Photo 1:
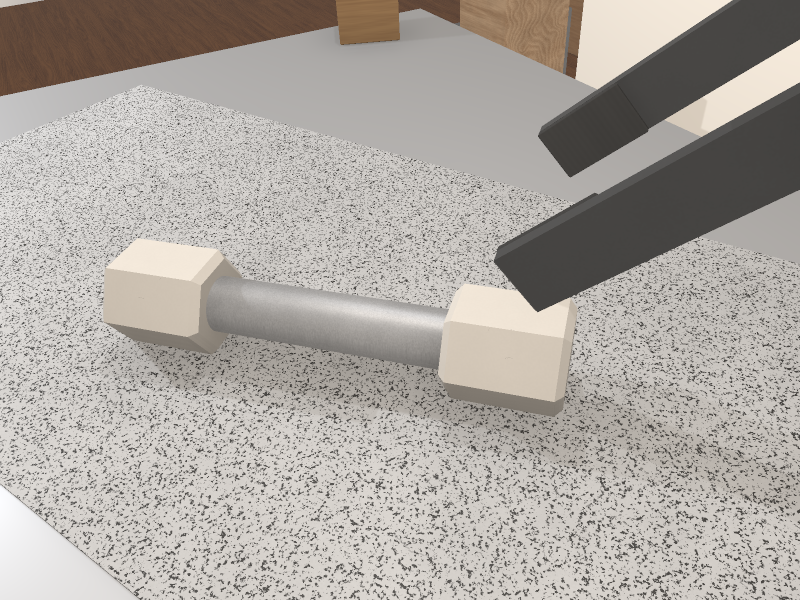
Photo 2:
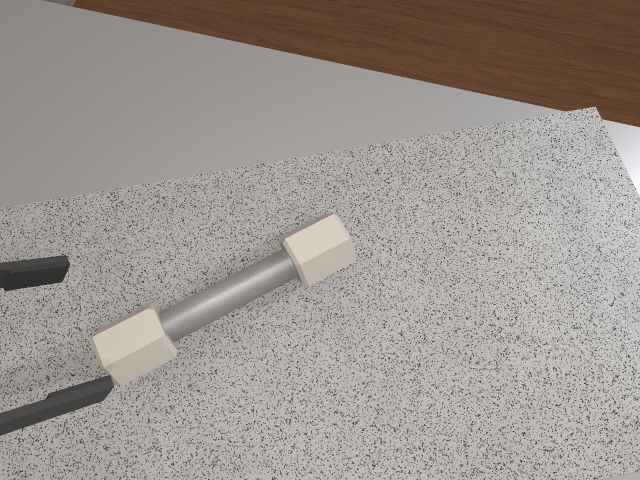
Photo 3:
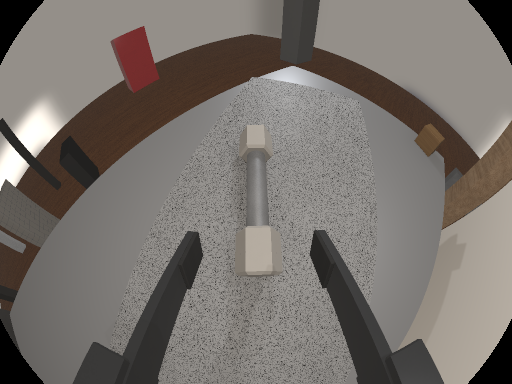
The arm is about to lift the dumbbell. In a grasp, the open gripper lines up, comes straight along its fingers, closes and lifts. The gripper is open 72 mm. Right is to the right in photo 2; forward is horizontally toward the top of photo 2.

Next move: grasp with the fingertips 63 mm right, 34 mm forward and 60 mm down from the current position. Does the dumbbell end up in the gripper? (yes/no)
yes
